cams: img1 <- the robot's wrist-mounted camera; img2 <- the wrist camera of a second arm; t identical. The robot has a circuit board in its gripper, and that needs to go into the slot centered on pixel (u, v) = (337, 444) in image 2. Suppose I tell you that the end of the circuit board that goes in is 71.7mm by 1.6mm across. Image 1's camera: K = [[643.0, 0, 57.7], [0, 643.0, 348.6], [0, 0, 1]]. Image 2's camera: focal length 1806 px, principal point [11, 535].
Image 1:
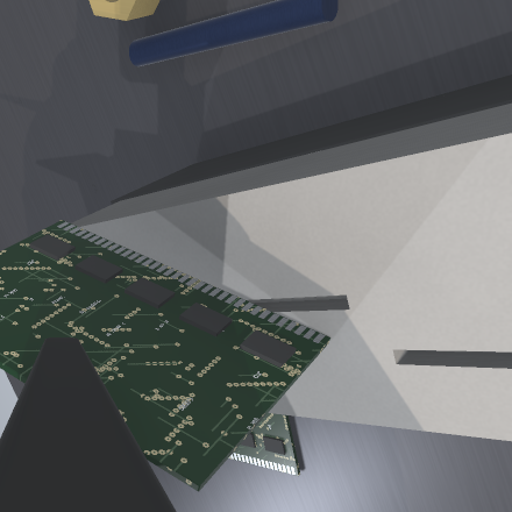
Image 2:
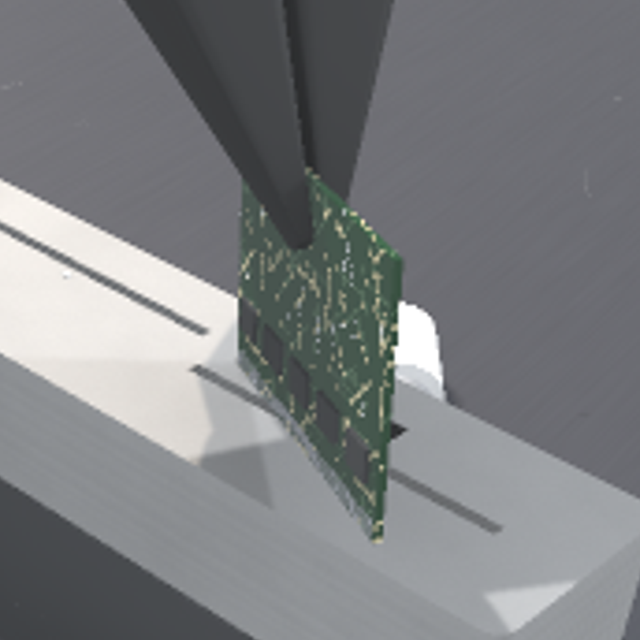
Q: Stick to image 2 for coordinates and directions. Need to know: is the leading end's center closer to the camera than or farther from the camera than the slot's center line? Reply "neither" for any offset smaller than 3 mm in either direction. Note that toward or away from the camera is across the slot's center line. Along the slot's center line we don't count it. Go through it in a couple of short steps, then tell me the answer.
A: Image 2: leading end at [303, 445], slot at [337, 444]
Image 1: leading end at [180, 274], slot at [202, 308]
Let g be the gap along the axis, d the offset away from image 2's camera, and s the offset to the right in image 2
s ≈ -6.2 mm
In image 2 it looks -1.2 mm out along the axis: 0.83 g + 0.56 d + 0.01 s = -1.2
In image 1 it looks -9.4 mm across the axis (down is positive): 0.98 d + 0.18 s = -9.4
Solving: g = 4.3 mm, d = -8.5 mm
So: closer

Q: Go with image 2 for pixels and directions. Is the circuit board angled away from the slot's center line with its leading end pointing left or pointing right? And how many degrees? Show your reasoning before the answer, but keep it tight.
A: Leading end at [303, 445]
50 mm back along its center line: [315, 189]
If it were straight, that would be at [338, 202]
The difference has a component of 25.3 px left
At about 5.95 px/mm, that's 25.3 / 5.95 = 4.3 mm
Its rear end leans asin(4.3 / 50) = 5° that way, so its leading end points right
So: 5° right

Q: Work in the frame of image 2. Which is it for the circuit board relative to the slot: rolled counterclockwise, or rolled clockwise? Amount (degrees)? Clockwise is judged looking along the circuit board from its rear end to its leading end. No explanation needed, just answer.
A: 31° clockwise

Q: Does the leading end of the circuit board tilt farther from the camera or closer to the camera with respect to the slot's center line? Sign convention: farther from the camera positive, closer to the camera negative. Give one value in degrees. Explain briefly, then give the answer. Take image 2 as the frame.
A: Leading end at [303, 445]
50 mm back along its center line: [315, 189]
If it were straight, that would be at [338, 202]
The difference has a component of 11.6 px farther from the camera
At about 2.69 px/mm, that's 11.6 / 2.69 = 4.3 mm
Its rear end leans asin(4.3 / 50) = 5° that way, so its leading end points closer to the camera
So: -5
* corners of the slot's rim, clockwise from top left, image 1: [102, 307], [346, 294], [349, 309], [105, 317]
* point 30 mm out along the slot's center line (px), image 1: [117, 363]
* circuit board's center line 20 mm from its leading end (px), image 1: [130, 310]
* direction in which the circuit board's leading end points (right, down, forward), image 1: [0.65, -0.45, 0.61]
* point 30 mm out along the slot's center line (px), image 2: [359, 307]
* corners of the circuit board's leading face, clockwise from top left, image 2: [239, 366], [247, 365], [378, 539], [369, 540]
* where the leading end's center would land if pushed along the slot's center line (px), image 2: [300, 464]
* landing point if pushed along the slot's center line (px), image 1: [192, 267]

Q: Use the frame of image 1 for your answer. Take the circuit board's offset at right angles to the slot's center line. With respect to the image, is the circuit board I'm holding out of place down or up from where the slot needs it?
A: up

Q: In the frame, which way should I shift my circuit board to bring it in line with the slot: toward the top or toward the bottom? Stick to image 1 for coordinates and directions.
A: bottom
